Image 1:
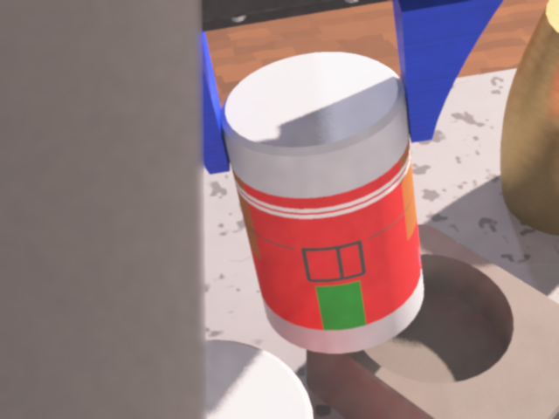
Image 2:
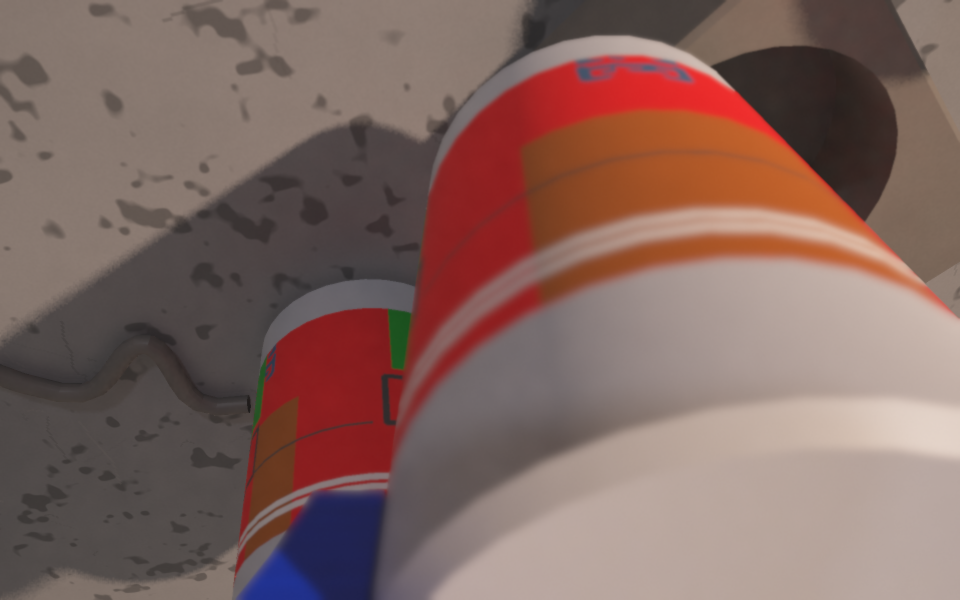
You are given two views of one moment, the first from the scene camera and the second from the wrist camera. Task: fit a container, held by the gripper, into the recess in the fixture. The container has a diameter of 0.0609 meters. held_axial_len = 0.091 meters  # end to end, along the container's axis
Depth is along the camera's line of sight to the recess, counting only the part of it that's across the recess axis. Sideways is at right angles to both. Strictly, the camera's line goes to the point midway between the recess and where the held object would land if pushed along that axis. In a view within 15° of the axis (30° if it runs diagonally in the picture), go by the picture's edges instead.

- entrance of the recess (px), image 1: (431, 315)
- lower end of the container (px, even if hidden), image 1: (343, 298)
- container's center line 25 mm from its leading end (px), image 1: (335, 249)
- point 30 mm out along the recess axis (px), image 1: (438, 263)
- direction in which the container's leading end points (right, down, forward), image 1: [0.16, 0.78, 0.61]
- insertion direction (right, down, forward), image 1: [0.02, 0.70, 0.72]
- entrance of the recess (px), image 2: (742, 197)
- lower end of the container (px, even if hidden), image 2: (592, 202)
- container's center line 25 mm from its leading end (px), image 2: (614, 272)
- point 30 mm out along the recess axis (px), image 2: (814, 294)
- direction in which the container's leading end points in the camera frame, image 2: [0.00, -0.55, 0.83]
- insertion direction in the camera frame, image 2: [-0.14, -0.66, 0.74]
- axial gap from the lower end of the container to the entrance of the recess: 6 mm
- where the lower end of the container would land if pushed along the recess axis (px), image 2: (585, 185)
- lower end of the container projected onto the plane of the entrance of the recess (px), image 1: (343, 307)
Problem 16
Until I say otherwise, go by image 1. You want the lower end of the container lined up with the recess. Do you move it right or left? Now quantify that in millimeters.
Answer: right, 34 mm
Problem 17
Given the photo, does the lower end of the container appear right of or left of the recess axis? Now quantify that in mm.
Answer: left, 34 mm
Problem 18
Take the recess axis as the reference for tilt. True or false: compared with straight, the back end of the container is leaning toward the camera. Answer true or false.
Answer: false
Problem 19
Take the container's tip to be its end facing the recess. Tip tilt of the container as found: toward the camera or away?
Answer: As found, the tip is tilted 6° toward the camera.
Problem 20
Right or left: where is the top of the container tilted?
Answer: left
